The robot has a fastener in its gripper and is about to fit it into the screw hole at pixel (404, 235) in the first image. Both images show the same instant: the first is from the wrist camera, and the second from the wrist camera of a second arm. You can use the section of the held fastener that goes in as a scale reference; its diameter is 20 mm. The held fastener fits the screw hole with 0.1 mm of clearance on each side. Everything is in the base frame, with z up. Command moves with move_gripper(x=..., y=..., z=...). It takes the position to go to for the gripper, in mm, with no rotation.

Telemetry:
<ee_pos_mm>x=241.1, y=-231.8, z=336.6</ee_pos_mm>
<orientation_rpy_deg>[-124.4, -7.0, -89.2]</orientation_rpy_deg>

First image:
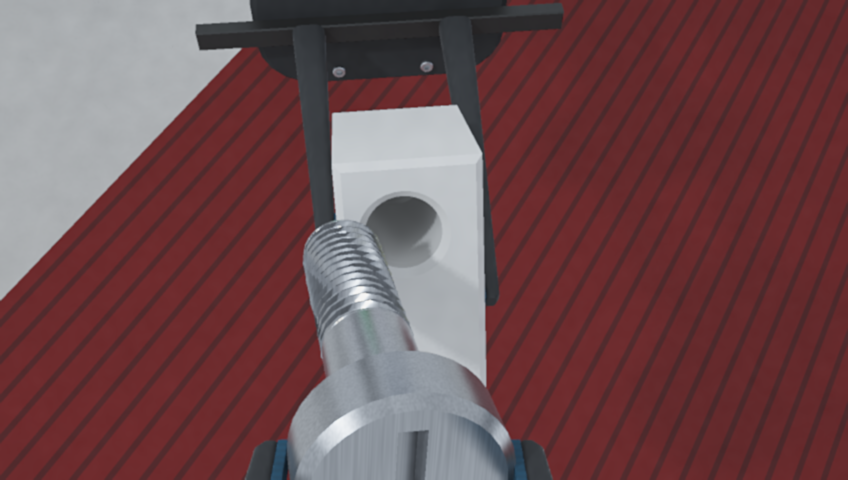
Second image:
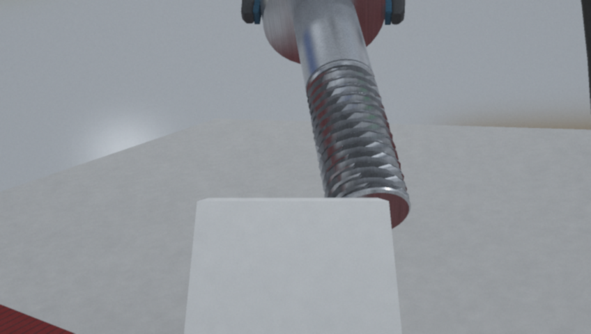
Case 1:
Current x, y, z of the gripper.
x=241.1, y=-231.8, z=336.6
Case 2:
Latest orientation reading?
[-124.4, -7.0, -89.2]
